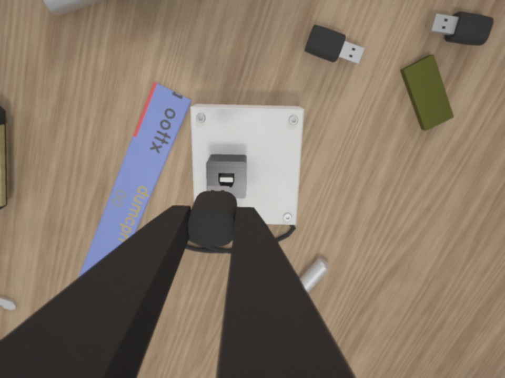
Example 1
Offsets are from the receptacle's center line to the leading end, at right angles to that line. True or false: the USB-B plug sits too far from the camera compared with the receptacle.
False
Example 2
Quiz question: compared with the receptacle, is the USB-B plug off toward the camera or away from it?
Toward it
